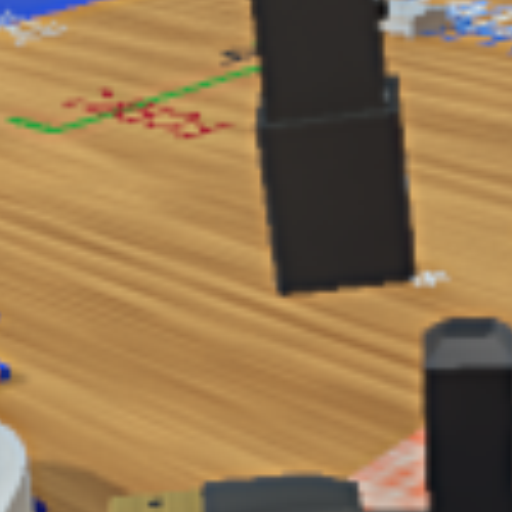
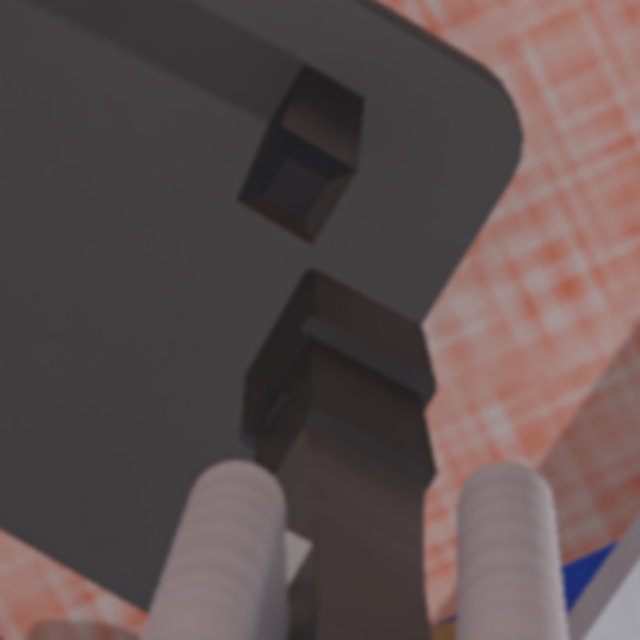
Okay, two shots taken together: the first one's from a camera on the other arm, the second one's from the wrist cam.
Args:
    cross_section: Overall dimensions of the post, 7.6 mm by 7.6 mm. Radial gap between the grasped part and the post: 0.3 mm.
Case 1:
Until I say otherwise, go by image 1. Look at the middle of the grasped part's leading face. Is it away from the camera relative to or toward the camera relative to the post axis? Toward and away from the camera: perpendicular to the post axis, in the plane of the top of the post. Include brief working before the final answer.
Leading end at (346, 265), post at (469, 327)
Gap along the axis ≈ 1.9 mm
Pushed straight on, it lands at (348, 286)
Its miss has a component of 46.6 px away from the camera
Scale that way ≈ 4.52 px/mm
Offset = 46.6 / 4.52 = 10.3 mm
Answer: Away
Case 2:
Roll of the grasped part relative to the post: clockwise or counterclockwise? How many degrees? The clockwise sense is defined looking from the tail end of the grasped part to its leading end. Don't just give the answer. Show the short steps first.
Across its leading end, its midline runs from (278, 273) to (415, 258)
Matched to the post, that would run from (279, 272) to (415, 258)
So it's rolled about 1° counterclockwise
Answer: Counterclockwise, 1°
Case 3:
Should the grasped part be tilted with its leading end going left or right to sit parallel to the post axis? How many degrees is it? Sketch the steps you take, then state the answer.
Leading end at (346, 265)
20 mm back along its center line: (319, 33)
If it were straight, that would be at (334, 31)
The difference has a component of 14.9 px left
At about 12.48 px/mm, that's 14.9 / 12.48 = 1.2 mm
Its tail end leans asin(1.2 / 20) = 3° that way, so its leading end points right
Answer: Left, 3°
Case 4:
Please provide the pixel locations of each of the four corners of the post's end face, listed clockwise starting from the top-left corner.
(443, 318), (493, 316), (495, 336), (443, 338)
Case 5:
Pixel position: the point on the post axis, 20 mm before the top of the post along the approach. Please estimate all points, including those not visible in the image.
(463, 82)
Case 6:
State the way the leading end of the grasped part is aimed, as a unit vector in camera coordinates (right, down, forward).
[0.15, 0.88, 0.45]
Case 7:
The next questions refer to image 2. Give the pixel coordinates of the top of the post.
(295, 189)
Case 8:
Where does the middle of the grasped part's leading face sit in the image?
(334, 354)
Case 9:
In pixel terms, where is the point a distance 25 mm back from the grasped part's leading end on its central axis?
(342, 462)
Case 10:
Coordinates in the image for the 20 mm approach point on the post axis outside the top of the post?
(282, 240)
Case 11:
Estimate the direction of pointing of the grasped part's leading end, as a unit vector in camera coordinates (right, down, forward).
[-0.06, -0.14, 0.99]
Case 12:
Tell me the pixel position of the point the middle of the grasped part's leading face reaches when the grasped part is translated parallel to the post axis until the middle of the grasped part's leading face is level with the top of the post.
(335, 348)
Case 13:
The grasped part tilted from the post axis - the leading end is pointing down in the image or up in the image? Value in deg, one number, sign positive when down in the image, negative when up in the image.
-2
